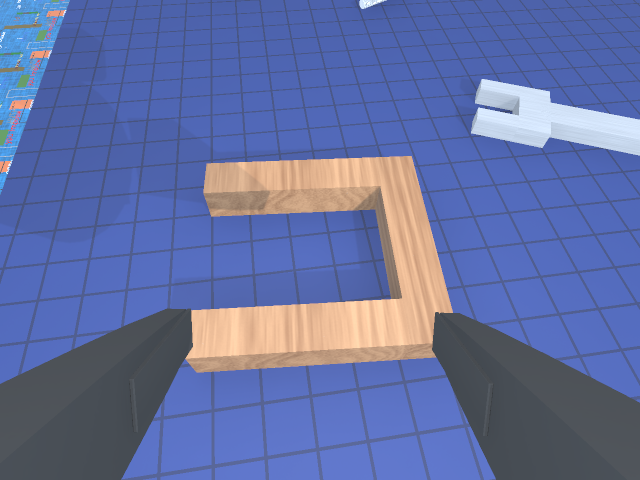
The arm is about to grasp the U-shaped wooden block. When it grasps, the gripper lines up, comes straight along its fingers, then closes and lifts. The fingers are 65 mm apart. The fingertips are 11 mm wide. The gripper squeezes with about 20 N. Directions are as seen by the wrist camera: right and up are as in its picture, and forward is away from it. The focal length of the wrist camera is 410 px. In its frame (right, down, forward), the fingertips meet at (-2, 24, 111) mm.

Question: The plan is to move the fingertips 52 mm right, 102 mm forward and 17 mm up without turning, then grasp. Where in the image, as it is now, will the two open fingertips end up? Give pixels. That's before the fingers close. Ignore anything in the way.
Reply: (353, 252) and (478, 254)

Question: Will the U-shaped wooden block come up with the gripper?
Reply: Yes

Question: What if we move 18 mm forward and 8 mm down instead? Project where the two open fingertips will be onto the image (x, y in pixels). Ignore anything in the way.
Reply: (209, 342) and (417, 345)

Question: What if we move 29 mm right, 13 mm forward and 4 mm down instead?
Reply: (300, 333) and (516, 336)

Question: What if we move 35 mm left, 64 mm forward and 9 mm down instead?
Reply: (155, 316) and (308, 318)

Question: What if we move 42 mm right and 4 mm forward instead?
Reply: (347, 324) and (580, 328)

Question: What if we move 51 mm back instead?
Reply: (82, 401) and (529, 406)
